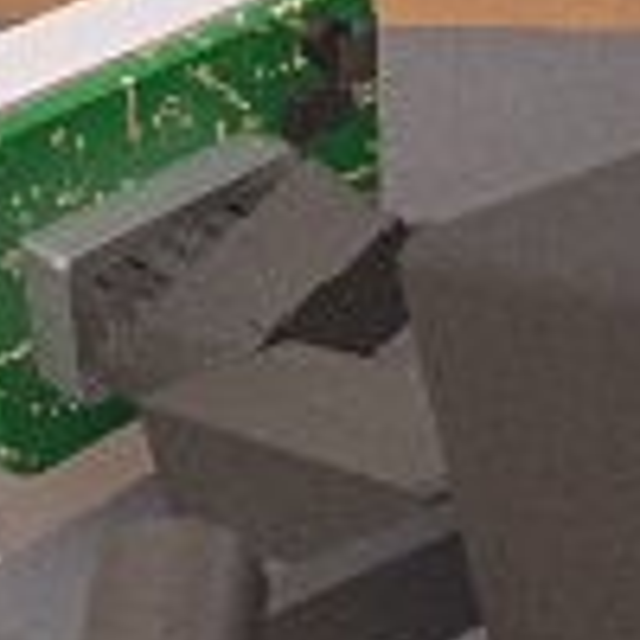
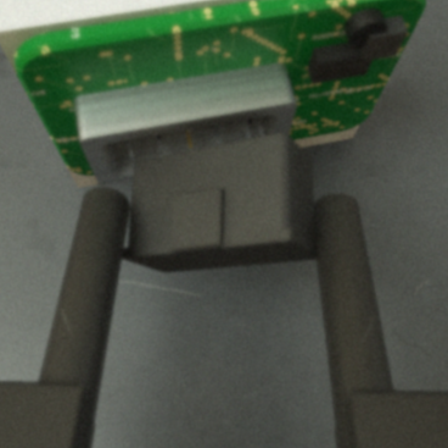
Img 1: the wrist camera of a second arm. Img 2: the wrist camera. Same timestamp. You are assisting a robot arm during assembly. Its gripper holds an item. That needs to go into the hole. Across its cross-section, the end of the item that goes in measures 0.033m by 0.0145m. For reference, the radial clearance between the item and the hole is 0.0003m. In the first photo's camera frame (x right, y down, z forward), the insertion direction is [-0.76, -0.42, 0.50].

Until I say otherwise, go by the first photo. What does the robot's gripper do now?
Swing the item's rear end 11° up in the image and 8° farther from the camera, pivoting on its leading end. Roll it 30° clockwise, as seen from its rear end. Shift the item 0.004 m down in the image and 0.004 m closer to the camera. Then guide it straight in.

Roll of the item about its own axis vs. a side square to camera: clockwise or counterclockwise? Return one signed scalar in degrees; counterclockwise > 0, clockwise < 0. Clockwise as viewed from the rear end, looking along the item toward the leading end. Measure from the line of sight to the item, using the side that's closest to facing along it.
-6

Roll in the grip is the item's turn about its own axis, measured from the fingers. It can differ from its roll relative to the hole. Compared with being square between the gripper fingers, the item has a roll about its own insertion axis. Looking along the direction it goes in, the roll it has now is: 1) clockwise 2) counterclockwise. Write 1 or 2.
2

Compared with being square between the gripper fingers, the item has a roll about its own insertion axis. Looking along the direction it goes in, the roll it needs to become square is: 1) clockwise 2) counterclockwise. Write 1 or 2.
1
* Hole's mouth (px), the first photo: [193, 276]
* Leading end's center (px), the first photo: [244, 271]
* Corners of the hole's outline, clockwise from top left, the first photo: [87, 277], [283, 178], [289, 276], [101, 378]
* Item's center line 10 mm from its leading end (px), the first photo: [285, 308]
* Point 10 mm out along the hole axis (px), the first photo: [247, 304]
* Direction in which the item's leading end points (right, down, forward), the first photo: [-0.59, -0.56, 0.59]
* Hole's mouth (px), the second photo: [191, 147]
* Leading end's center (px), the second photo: [221, 160]
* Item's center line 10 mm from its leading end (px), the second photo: [220, 210]
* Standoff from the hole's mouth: 0.004 m
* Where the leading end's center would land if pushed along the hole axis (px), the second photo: [217, 142]
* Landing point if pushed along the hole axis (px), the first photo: [222, 260]

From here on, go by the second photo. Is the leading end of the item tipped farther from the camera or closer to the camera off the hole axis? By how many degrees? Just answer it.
2° closer

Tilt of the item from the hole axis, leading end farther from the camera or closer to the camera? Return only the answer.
Closer
